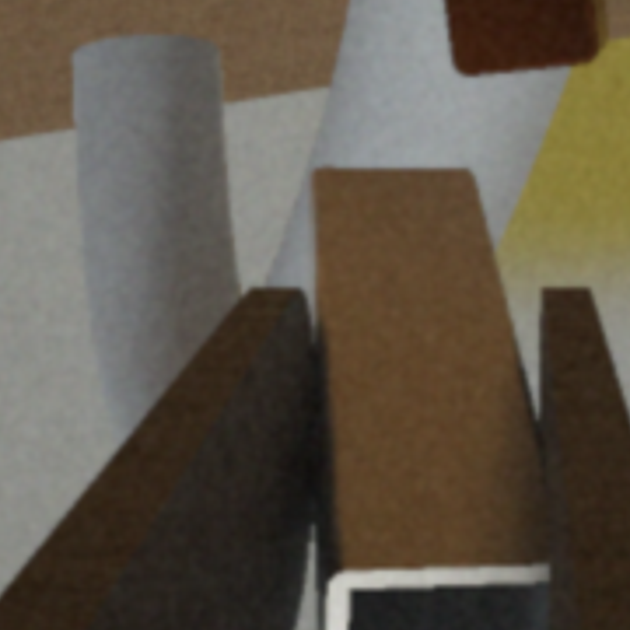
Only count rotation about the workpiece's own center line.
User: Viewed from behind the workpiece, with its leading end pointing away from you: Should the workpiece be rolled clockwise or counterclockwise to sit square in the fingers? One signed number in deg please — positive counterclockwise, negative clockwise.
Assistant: 4
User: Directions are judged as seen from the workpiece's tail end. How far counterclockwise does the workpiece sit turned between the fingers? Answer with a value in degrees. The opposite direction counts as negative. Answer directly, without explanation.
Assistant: -4
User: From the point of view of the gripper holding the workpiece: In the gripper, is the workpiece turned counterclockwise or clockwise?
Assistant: clockwise
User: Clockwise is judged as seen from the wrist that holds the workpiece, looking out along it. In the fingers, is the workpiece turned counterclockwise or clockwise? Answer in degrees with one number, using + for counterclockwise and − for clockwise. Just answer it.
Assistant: -4
